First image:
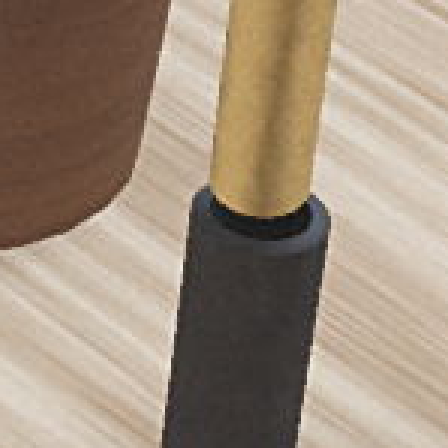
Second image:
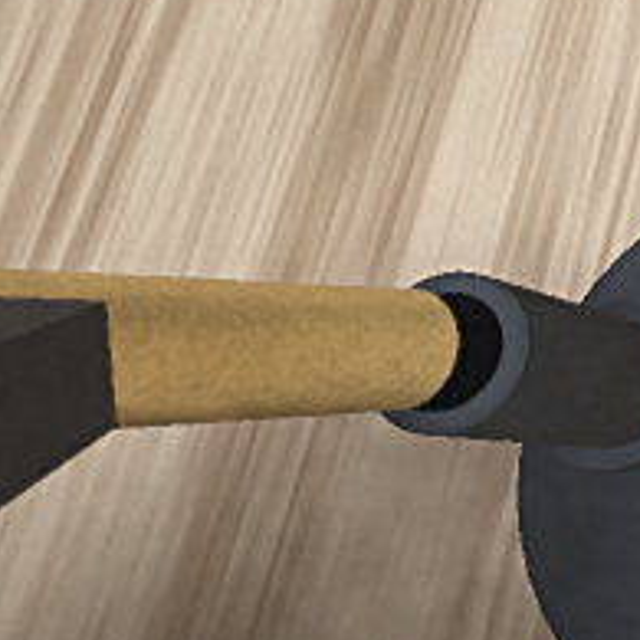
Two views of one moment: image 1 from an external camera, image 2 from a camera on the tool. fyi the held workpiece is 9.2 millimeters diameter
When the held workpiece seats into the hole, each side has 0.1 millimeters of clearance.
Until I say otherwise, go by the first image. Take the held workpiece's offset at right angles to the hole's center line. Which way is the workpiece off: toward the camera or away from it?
Toward the camera, 0.7 mm.
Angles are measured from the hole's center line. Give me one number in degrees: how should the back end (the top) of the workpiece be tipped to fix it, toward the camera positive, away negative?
-11°
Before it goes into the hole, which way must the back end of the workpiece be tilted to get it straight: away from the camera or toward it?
The back end must be tilted 11° away from the camera.
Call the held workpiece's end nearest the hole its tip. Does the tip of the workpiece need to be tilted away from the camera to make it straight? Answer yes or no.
no
